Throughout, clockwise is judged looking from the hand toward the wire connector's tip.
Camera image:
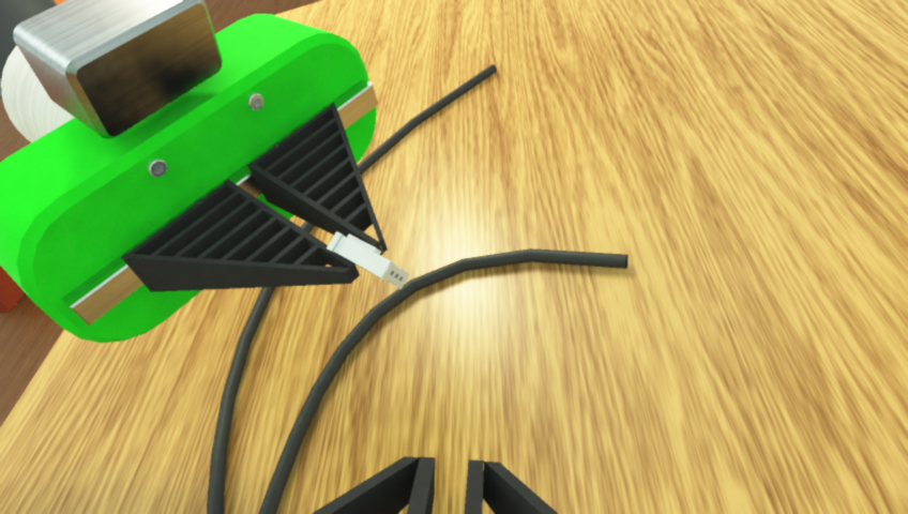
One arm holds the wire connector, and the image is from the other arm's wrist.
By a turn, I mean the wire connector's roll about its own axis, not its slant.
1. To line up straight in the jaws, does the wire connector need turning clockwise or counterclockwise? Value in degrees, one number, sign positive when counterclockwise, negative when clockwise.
24
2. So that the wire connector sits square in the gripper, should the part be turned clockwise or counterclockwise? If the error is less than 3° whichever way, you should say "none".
Counterclockwise
